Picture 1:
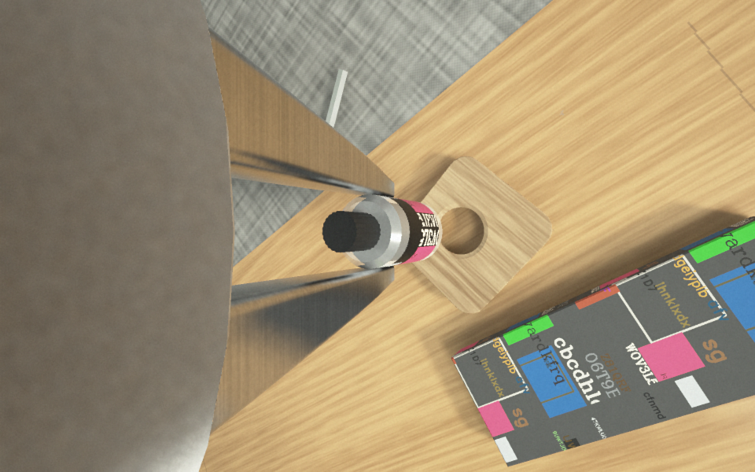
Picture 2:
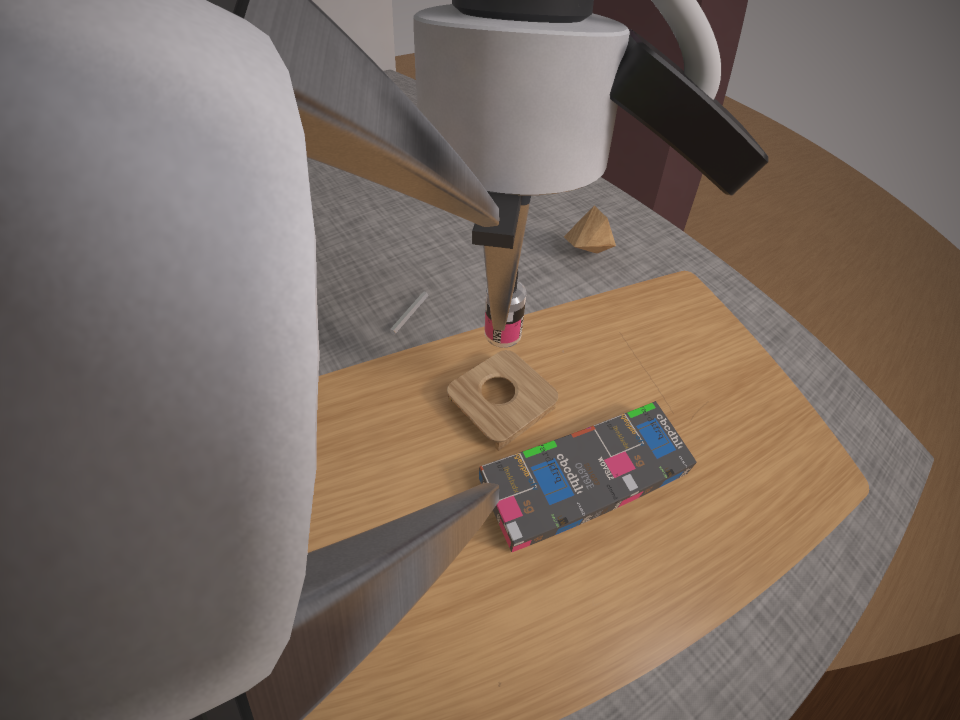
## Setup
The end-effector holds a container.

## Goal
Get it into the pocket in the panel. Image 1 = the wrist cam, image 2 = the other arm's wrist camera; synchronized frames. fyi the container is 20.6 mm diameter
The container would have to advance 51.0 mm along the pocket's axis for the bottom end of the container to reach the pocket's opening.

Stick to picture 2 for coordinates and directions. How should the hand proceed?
It's lined up and straight, so guide it straight in.
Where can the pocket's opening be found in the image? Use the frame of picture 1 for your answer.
(459, 230)
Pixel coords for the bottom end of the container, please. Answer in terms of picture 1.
(416, 231)
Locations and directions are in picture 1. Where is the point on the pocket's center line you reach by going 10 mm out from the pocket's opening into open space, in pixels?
(452, 230)
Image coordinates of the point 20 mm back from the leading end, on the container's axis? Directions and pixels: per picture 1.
(390, 231)
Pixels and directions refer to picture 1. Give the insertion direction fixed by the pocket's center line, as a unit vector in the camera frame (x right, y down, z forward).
[0.48, -0.01, 0.88]
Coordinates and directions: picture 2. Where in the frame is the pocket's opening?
(498, 389)
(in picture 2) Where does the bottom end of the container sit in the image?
(502, 336)
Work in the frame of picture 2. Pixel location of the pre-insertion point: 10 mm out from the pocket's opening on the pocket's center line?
(499, 379)
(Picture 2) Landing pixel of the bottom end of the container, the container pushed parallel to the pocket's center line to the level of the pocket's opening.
(498, 389)
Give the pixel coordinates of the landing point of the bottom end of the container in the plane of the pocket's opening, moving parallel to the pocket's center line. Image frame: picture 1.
(459, 231)
